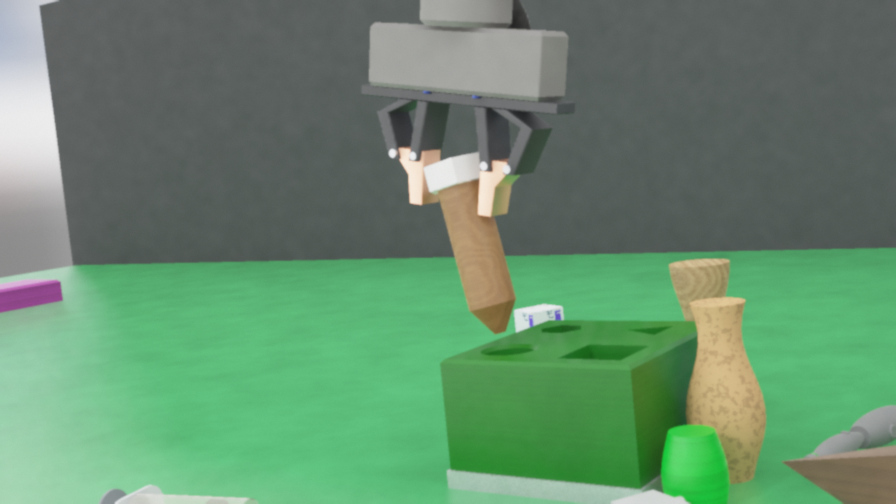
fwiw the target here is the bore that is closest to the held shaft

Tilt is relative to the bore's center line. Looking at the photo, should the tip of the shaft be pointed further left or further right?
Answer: It should be pointed further left.
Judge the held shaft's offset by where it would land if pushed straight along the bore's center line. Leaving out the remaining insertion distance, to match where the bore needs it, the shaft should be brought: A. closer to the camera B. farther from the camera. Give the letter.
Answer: A
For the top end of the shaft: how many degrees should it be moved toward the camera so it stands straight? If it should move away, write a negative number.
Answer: +7.4°
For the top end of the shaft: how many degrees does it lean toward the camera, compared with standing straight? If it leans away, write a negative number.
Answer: -7.4°
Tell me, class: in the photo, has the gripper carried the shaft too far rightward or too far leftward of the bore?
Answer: It has carried it too far leftward.
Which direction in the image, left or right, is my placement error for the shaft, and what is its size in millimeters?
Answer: Left, 4 mm
